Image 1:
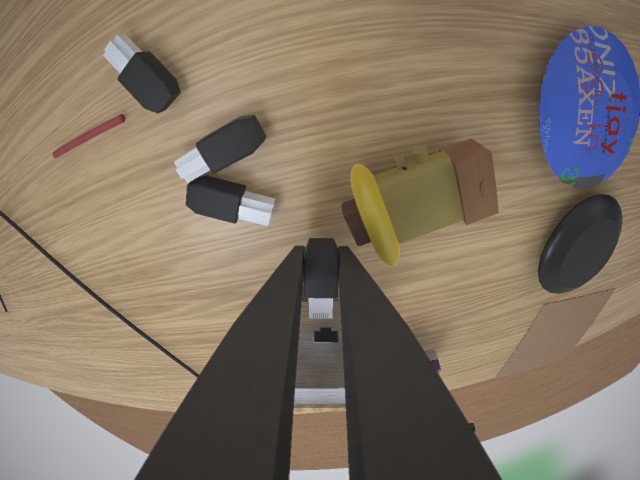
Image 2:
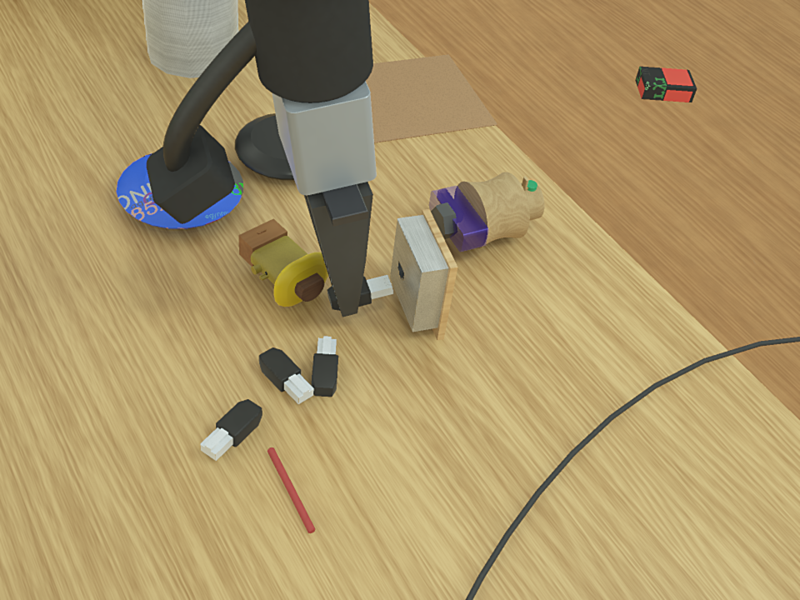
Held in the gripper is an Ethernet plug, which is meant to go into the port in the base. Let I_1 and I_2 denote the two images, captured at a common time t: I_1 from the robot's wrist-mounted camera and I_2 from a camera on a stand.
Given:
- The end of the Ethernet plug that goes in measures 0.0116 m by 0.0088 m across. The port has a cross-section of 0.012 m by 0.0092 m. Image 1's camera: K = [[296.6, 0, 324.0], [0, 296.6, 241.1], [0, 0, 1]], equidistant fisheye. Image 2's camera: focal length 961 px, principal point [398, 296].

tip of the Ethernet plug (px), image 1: [320, 314]
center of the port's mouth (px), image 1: [326, 336]
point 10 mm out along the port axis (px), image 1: [326, 324]
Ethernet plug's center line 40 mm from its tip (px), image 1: [321, 245]
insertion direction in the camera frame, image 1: [-0.01, 0.82, 0.58]
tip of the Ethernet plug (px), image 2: [390, 284]
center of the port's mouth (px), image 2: [401, 270]
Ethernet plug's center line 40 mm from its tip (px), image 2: [331, 298]
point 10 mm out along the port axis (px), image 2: [386, 272]
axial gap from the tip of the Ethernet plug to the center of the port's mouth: 7.4 mm
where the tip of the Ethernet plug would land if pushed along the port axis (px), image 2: [401, 282]
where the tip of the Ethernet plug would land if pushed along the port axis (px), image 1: [320, 323]
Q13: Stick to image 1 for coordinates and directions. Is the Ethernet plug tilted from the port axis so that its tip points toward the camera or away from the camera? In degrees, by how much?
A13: toward, 8 degrees
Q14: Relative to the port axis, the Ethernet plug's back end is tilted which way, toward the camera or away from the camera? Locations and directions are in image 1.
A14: away
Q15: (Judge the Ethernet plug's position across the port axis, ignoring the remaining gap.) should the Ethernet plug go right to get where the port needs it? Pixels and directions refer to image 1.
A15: yes
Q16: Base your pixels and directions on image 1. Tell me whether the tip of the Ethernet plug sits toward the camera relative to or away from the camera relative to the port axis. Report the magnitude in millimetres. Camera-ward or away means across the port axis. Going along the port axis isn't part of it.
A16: away, 8.6 mm
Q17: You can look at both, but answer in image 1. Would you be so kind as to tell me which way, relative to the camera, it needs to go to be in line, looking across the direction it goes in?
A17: Toward the camera
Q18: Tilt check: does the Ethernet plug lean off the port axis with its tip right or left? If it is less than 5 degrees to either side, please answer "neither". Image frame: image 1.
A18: neither
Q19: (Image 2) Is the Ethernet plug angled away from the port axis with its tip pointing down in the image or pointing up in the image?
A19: up
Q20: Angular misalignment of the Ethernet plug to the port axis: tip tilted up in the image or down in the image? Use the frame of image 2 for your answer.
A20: up
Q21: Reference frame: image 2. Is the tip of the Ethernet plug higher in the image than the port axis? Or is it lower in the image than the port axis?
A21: lower
